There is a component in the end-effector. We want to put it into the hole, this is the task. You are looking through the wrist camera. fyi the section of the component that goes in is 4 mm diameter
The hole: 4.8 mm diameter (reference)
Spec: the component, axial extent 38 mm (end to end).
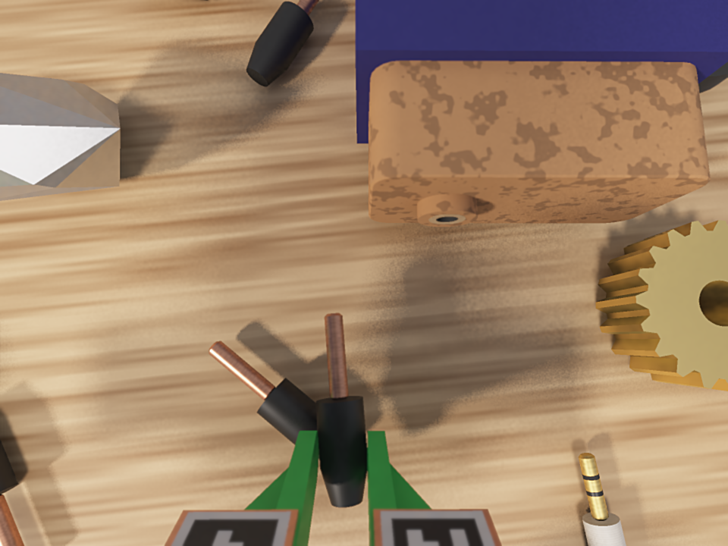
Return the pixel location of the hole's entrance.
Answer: (447, 219)

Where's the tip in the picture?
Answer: (333, 313)

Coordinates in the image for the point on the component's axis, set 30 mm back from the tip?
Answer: (343, 459)

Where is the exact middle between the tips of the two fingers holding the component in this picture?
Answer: (343, 443)

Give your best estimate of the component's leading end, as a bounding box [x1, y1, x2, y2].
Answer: [326, 312, 339, 314]

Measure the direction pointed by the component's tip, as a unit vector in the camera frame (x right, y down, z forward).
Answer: [-0.08, -0.98, 0.16]

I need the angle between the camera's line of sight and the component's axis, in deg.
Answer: 86°

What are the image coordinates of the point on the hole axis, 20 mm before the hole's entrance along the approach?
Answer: (450, 312)

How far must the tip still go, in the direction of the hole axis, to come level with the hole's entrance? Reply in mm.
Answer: 19.9 mm

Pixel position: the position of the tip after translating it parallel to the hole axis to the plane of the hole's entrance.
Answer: (334, 224)

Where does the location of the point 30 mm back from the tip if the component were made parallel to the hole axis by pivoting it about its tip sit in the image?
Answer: (331, 459)

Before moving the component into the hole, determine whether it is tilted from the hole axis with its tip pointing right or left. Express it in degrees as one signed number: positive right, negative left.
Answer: -5

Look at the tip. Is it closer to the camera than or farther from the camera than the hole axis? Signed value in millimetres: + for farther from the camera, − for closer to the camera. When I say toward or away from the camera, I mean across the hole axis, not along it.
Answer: 2.7

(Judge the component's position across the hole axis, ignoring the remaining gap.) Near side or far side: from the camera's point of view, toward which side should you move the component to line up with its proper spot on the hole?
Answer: Near side

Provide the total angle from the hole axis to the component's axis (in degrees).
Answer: 5°
